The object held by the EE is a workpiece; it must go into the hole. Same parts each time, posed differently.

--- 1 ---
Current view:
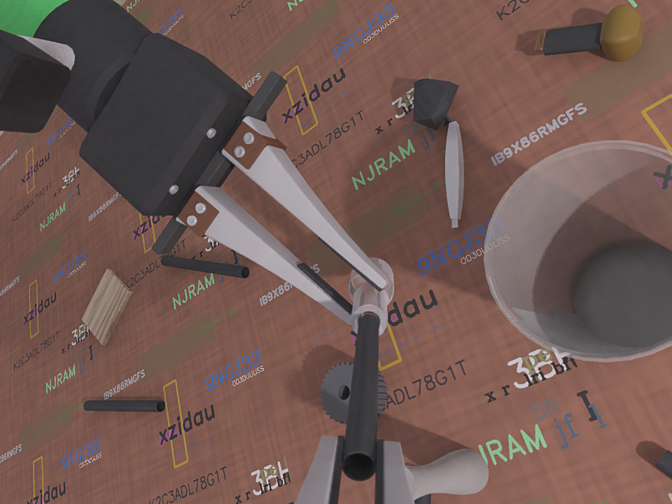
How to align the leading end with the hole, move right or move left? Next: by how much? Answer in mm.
0.0 mm
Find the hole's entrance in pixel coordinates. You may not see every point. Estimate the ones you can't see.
[368, 322]
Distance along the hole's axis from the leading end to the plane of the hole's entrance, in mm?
2.2 mm

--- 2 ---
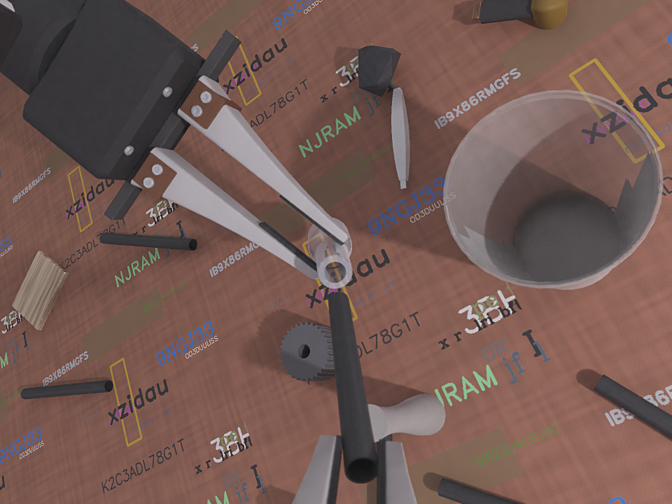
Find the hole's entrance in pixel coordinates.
[335, 272]
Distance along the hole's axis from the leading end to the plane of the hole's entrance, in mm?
17.6 mm

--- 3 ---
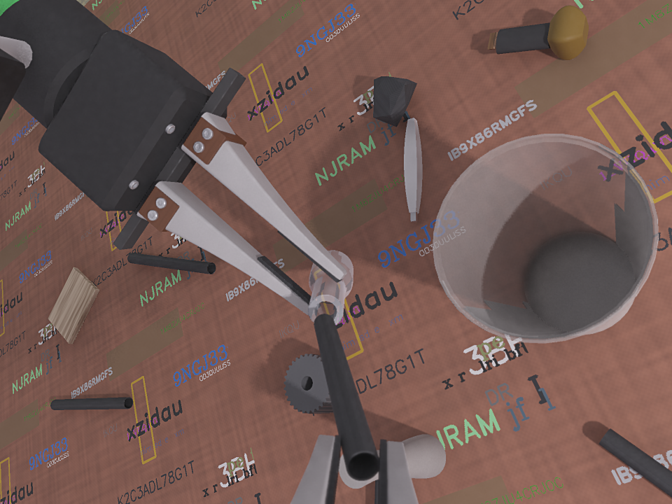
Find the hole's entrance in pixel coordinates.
[325, 311]
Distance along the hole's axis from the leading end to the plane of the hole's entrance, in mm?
10.5 mm

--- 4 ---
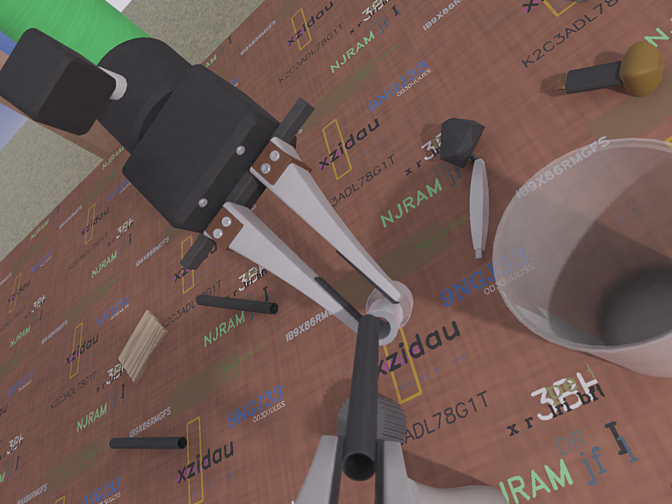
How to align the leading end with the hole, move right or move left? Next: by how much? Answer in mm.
Right, 4.4 mm
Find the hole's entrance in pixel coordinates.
[379, 328]
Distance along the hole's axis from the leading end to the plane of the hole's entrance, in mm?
Unclear from nearly end-on: roughly 0 to 7 mm. A side view would settle it.

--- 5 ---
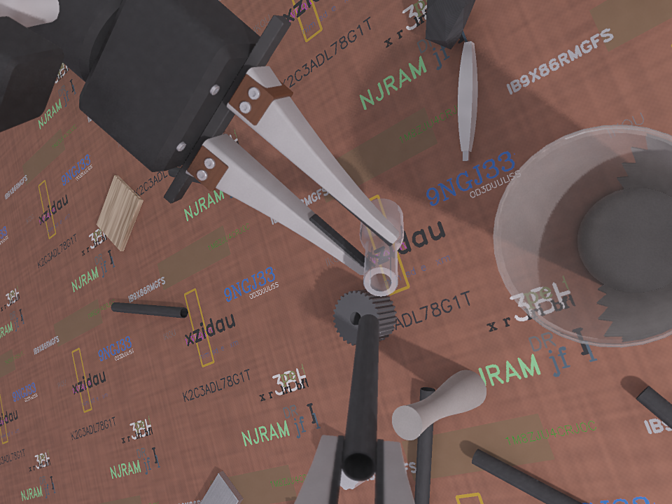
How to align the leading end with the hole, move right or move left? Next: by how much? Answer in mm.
Right, 4.5 mm
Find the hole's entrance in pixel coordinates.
[380, 282]
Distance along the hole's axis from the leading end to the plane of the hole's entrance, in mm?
22.2 mm

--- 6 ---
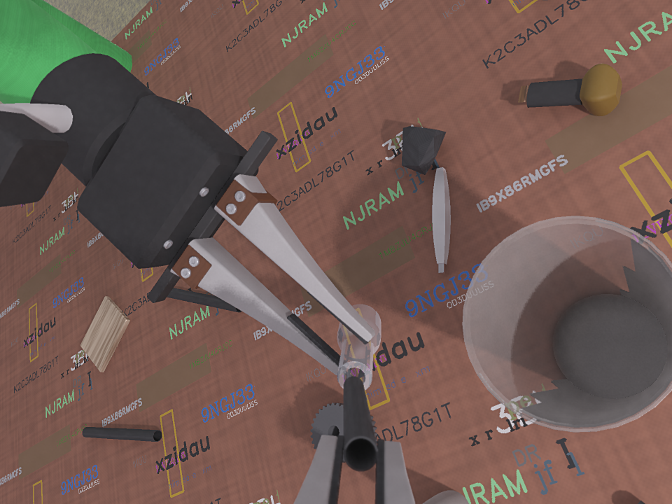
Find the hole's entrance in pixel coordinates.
[354, 377]
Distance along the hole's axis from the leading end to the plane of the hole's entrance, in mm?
9.3 mm
